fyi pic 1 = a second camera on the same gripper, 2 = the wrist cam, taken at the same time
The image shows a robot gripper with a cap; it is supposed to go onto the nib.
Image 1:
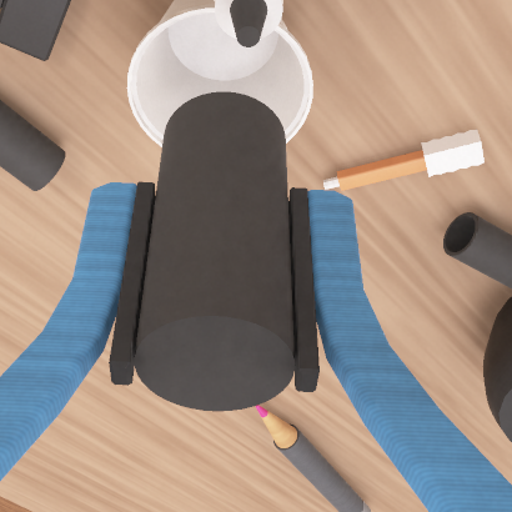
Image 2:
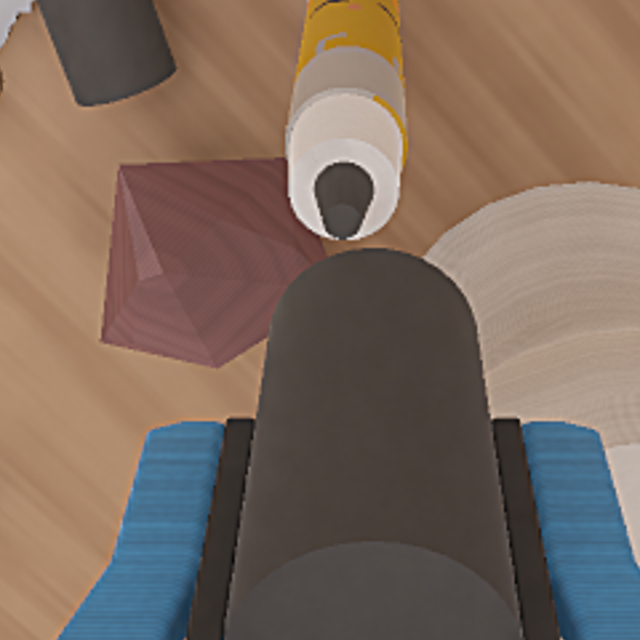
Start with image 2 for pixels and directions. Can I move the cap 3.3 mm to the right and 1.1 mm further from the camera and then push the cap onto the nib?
No. That move goes the wrong way. Shift the cap 3.3 mm to the left and 1.1 mm further from the camera. Then push it straight on.

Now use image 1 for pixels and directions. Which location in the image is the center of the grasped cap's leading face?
[224, 142]

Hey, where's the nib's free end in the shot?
[248, 36]

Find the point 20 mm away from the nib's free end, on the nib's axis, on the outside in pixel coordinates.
[247, 102]

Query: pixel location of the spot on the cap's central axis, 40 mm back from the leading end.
[215, 353]

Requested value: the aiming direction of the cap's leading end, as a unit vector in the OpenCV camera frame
[0.03, -0.73, 0.69]

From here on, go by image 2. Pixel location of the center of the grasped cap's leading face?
[373, 342]

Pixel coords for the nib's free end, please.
[342, 222]

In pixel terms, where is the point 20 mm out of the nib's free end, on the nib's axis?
[338, 306]

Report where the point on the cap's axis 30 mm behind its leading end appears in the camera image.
[373, 549]

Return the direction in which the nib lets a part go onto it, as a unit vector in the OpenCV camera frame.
[0.00, -0.36, 0.93]

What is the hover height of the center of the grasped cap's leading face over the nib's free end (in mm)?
29.0 mm

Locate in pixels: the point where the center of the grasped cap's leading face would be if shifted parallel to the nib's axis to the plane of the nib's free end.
[373, 213]

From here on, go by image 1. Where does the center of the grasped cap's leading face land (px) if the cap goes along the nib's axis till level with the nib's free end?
[229, 41]

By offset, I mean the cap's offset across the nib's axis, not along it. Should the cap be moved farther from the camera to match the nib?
No
